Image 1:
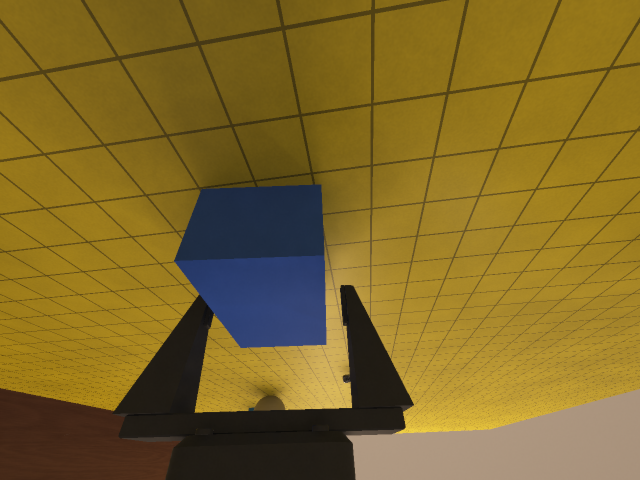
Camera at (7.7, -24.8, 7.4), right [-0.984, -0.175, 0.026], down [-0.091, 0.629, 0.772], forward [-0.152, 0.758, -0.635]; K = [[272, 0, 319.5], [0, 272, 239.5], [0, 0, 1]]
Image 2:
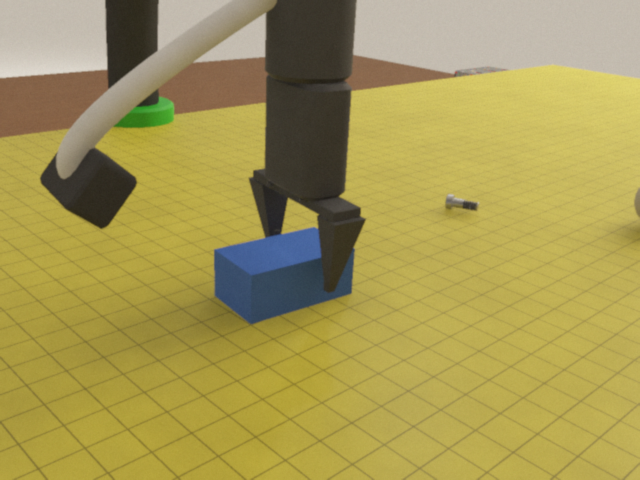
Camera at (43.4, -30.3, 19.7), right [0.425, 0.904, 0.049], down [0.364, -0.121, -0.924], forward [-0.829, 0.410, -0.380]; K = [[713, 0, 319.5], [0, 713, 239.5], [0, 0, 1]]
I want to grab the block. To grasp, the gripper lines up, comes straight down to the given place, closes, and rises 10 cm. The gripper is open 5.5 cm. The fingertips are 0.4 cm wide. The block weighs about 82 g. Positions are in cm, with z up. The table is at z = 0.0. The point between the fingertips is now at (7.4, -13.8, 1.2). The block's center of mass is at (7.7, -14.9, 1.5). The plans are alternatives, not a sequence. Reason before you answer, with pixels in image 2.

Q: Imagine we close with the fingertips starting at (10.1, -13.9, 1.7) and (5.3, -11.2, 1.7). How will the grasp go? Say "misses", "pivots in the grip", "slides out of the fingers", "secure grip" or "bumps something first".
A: Open fingertips: (316, 283) and (323, 247)
Their height above the table: 1.7 cm
Way in: clear.
The fingers overlap it by 1.3 cm from their tips.
They meet a corner or a slope.
That's too steep for friction to hold.
Answer: slides out of the fingers

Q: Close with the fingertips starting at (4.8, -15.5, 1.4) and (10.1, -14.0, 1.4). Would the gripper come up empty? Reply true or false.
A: Open fingertips: (258, 256) and (315, 287)
Their height above the table: 1.4 cm
Way in: clear.
The fingers overlap it by 1.6 cm from their tips.
Width at the pads: 4.1 cm
Once gripped, the pads press on it head-on.
Weight: about 82 g
Center of mass: (284, 272), 0.2 cm horizontally from the middle of where it's gripped
The pads can hold that.
Answer: false

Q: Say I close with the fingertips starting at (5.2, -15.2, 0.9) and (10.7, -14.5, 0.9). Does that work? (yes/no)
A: Open fingertips: (265, 265) and (310, 302)
Their height above the table: 0.9 cm
Way in: clear.
The fingers overlap it by 2.1 cm from their tips.
Width at the pads: 4.1 cm
Once gripped, the pads press on it about 5° from head-on.
Weight: about 82 g
Center of mass: (284, 272), 0.0 cm horizontally from the middle of where it's gripped
The pads can hold that.
Answer: yes

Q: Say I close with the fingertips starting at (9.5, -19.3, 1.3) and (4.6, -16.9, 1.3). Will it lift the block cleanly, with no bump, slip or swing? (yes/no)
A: Open fingertips: (223, 299) and (235, 259)
Their height above the table: 1.3 cm
Way in: clear.
The fingers overlap it by 1.7 cm from their tips.
They meet a corner or a slope.
That's too steep for friction to hold.
Answer: no

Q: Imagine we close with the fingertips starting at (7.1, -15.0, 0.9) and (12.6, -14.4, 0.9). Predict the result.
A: Open fingertips: (278, 277) and (327, 316)
Their height above the table: 0.9 cm
Way in: a finger hits the block at (280, 244).
Answer: A finger hits the block on the way in.

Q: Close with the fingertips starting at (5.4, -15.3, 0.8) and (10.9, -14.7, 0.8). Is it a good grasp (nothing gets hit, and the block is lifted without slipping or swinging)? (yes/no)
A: Open fingertips: (264, 268) and (309, 305)
Their height above the table: 0.8 cm
Way in: clear.
The fingers overlap it by 2.2 cm from their tips.
Width at the pads: 4.1 cm
Once gripped, the pads press on it about 5° from head-on.
Weight: about 82 g
Center of mass: (284, 272), 0.2 cm horizontally from the middle of where it's gripped
The pads can hold that.
Answer: yes
